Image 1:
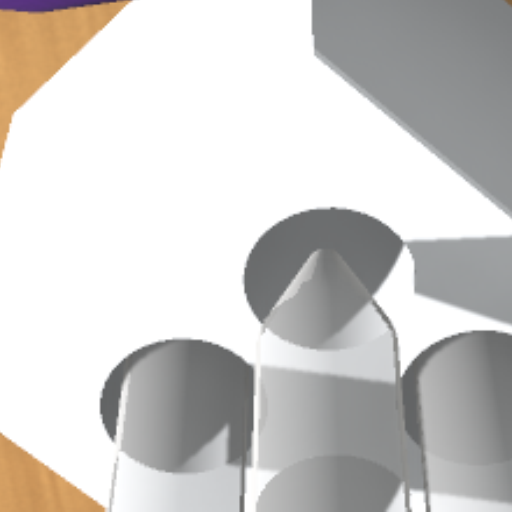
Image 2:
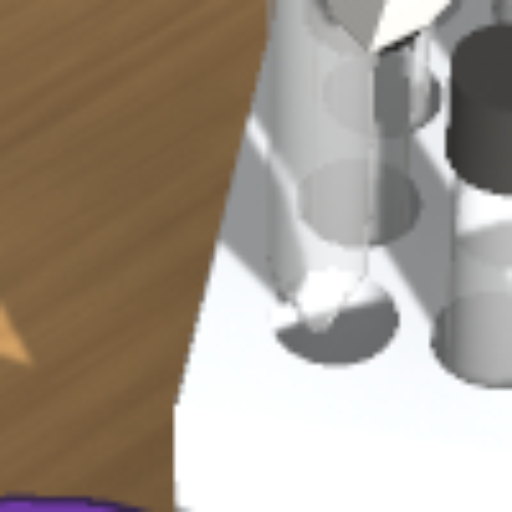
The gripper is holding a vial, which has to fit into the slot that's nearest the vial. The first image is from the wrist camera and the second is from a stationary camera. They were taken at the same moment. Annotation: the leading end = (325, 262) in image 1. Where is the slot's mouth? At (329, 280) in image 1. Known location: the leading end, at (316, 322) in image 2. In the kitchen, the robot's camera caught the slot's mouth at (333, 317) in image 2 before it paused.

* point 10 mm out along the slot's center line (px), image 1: (331, 360)
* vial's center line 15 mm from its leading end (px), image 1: (328, 386)
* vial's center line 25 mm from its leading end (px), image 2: (319, 177)
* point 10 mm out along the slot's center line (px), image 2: (335, 260)
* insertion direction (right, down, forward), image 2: [0.05, 0.74, 0.67]
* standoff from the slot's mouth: 1.1 mm
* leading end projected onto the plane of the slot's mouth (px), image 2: (316, 329)
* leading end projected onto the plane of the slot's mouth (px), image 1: (324, 253)
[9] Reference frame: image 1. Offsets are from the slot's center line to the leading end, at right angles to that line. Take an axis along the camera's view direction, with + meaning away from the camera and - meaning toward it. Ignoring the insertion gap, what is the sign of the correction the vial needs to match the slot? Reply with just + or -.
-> +
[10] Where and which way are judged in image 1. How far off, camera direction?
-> 2.8 mm too close to the camera.
